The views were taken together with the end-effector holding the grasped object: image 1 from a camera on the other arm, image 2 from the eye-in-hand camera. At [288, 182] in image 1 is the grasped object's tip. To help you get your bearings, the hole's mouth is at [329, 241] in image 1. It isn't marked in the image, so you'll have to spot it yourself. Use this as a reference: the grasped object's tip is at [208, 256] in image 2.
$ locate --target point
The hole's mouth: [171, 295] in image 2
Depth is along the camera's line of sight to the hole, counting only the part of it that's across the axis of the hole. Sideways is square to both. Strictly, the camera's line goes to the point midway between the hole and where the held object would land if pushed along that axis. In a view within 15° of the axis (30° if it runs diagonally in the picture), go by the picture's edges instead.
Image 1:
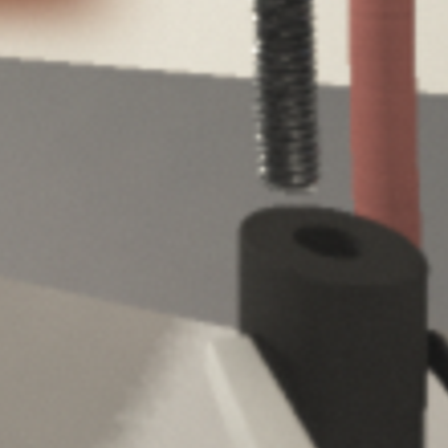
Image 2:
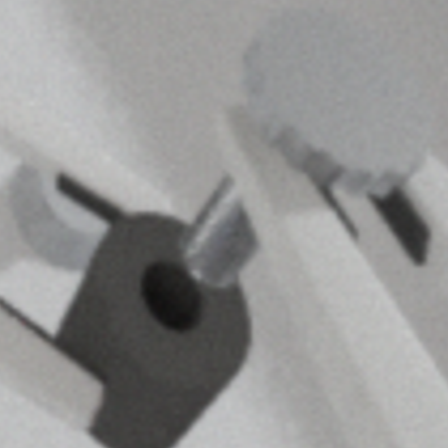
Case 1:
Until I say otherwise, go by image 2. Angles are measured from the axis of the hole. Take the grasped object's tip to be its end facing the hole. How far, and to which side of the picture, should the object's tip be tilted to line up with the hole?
2° to the right
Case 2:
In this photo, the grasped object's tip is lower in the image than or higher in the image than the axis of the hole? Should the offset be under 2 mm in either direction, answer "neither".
higher
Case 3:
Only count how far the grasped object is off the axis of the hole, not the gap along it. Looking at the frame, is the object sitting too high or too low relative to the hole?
Too high
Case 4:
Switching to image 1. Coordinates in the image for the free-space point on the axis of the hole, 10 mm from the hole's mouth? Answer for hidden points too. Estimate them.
[330, 168]
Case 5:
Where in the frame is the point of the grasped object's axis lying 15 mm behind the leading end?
[284, 72]
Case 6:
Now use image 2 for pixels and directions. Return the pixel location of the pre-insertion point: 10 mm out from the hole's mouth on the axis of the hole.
[189, 268]
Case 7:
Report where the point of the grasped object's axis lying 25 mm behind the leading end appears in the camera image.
[267, 180]
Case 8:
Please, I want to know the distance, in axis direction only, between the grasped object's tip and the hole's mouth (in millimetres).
7
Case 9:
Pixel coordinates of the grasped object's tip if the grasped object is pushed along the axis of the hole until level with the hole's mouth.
[195, 275]
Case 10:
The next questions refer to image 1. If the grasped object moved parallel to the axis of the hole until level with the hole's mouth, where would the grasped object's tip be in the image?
[288, 235]
